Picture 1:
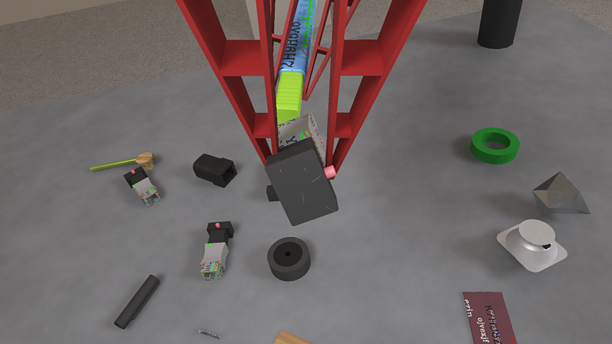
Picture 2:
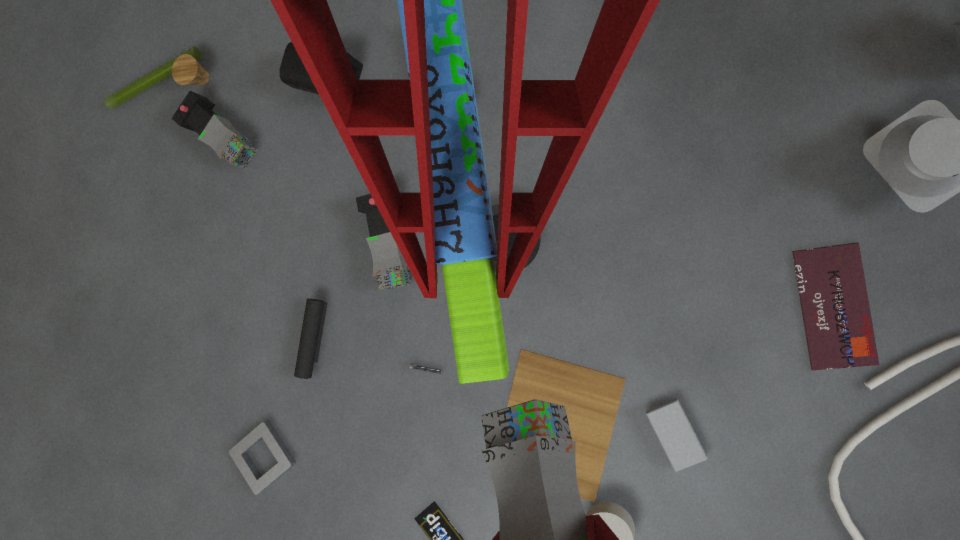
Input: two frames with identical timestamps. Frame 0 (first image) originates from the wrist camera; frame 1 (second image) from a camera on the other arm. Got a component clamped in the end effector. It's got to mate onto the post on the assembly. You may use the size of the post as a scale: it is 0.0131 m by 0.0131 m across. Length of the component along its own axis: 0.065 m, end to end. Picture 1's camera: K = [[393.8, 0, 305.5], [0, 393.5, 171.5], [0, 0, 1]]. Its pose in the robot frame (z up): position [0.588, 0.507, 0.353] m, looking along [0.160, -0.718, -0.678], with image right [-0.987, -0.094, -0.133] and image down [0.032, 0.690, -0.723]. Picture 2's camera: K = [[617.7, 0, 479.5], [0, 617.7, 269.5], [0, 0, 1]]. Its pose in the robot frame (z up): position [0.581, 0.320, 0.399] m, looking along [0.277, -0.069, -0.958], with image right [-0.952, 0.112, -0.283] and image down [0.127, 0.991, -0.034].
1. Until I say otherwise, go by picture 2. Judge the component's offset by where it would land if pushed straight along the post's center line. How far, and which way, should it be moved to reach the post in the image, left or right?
9.3 mm left

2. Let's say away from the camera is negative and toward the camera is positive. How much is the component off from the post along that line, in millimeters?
+1.3 mm

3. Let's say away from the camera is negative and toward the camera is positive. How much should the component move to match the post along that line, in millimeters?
-1.3 mm

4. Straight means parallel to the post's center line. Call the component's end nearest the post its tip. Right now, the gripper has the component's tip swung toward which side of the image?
Left

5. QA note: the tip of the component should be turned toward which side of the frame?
Right

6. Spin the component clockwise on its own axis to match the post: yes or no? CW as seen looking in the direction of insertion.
yes

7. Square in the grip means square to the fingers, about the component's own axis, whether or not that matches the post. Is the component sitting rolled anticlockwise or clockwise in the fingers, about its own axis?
anticlockwise

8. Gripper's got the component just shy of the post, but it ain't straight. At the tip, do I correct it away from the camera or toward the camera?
Toward

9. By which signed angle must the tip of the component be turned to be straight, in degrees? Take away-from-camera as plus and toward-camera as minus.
-27°
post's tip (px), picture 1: (285, 118)
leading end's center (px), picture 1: (301, 134)
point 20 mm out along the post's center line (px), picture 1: (281, 146)
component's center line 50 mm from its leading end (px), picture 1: (302, 172)
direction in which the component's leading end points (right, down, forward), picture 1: [-0.01, -0.40, 0.92]
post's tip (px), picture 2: (484, 375)
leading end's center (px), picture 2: (523, 410)
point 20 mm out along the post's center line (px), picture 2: (494, 446)
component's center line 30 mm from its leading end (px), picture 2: (544, 526)
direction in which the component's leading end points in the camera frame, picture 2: [-0.15, -0.89, 0.42]
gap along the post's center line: 10.9 mm
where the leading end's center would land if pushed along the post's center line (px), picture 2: (518, 372)
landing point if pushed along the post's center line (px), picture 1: (303, 119)

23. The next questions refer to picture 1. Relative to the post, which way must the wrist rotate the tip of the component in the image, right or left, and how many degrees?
Right, 2 degrees

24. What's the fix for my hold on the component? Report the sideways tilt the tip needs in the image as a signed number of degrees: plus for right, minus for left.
2°
